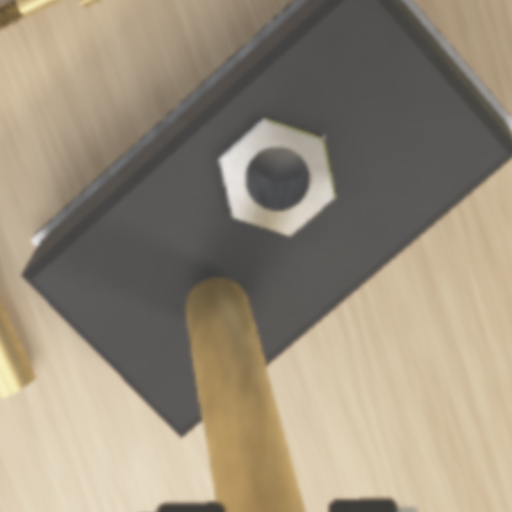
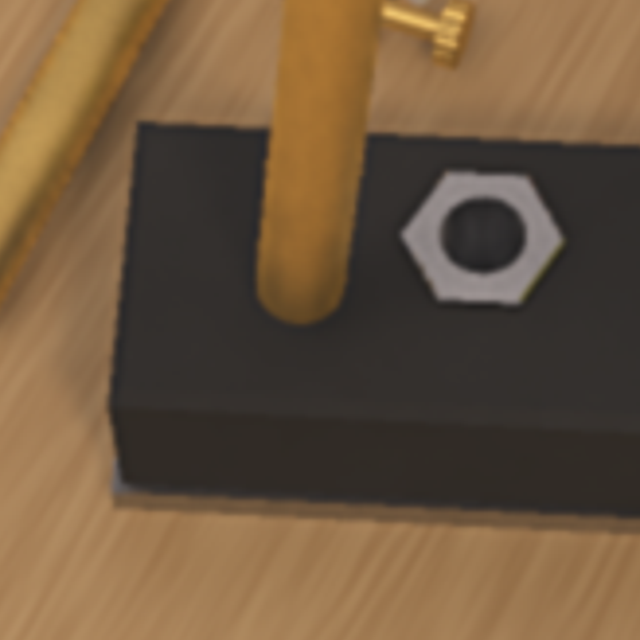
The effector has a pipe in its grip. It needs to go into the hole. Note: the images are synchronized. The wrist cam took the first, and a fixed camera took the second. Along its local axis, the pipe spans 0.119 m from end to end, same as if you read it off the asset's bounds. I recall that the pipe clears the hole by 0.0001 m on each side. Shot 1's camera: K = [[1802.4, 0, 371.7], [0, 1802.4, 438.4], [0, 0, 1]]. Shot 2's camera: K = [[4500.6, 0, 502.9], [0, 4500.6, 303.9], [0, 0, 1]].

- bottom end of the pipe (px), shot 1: (217, 308)
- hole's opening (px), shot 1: (277, 179)
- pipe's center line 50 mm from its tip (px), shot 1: (238, 406)
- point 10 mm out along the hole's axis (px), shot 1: (275, 193)
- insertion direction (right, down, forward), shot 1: [-0.02, -0.36, 0.93]
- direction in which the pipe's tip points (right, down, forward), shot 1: [-0.14, -0.35, 0.93]
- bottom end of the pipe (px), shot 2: (300, 283)
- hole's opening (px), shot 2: (483, 235)
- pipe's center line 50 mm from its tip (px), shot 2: (320, 114)
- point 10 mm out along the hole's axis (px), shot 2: (482, 197)
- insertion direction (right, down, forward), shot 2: [0.00, 0.45, 0.89]
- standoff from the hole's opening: 3 mm
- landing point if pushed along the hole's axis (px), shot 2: (301, 293)
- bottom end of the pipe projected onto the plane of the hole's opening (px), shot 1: (218, 303)
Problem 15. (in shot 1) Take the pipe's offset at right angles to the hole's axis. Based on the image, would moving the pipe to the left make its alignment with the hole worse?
Yes
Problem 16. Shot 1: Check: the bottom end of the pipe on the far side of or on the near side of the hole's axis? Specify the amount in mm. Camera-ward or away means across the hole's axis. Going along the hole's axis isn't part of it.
far side, 23 mm
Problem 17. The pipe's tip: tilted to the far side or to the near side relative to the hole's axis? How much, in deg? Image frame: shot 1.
far side, 2 degrees
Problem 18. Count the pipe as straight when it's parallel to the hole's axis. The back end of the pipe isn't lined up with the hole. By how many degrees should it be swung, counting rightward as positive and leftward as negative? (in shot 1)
-6°
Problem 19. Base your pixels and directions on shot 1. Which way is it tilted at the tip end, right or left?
left
